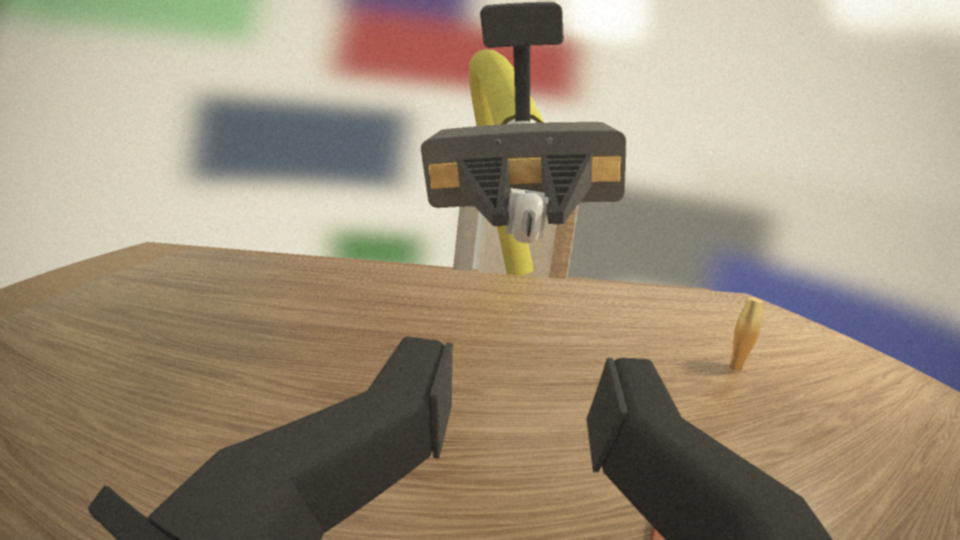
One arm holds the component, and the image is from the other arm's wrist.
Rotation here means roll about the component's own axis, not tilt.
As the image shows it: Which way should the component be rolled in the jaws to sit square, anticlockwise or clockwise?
Anticlockwise

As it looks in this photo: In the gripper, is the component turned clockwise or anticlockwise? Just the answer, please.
Clockwise
